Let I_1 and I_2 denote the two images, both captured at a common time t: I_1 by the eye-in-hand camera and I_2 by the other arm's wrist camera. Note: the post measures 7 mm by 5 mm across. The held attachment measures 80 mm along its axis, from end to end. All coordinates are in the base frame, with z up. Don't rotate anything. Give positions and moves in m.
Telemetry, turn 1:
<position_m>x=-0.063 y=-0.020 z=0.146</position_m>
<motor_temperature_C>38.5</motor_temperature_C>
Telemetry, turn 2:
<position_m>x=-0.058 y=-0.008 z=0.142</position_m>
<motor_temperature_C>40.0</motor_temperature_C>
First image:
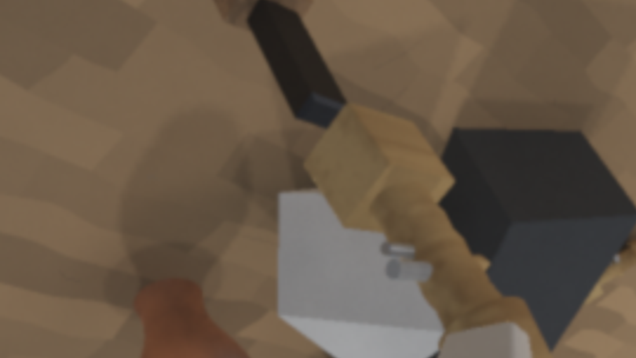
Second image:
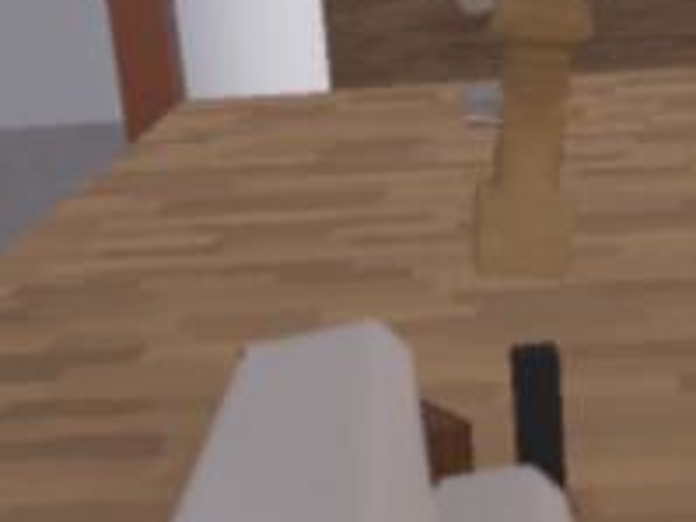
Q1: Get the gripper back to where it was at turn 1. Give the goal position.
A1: x=-0.063 y=-0.020 z=0.146
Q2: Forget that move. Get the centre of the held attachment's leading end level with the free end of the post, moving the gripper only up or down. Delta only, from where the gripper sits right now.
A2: x=0.000 y=0.000 z=-0.011
